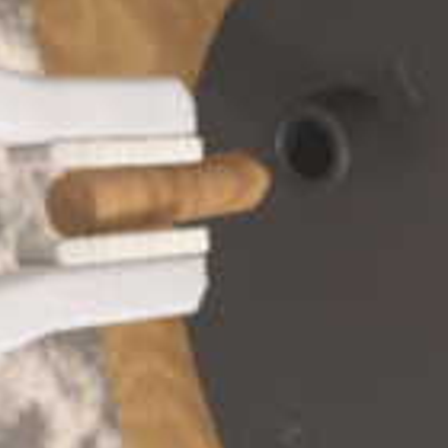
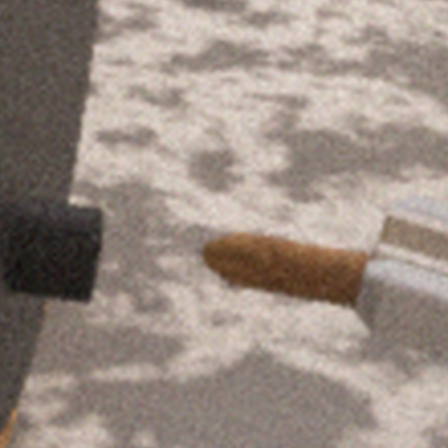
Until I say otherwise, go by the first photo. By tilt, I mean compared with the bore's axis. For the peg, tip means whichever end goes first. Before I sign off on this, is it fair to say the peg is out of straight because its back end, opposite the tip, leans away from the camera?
No

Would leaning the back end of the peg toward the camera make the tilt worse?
Yes

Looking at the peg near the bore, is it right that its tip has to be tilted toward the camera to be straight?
Yes

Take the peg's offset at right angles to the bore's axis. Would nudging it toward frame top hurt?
No

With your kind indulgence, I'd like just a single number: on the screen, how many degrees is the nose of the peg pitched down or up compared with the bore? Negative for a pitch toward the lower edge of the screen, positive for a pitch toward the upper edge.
-7°

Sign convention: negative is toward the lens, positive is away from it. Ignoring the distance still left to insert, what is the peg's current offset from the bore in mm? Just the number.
-1.7

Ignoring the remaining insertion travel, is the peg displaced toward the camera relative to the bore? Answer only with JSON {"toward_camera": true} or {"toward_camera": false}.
{"toward_camera": true}
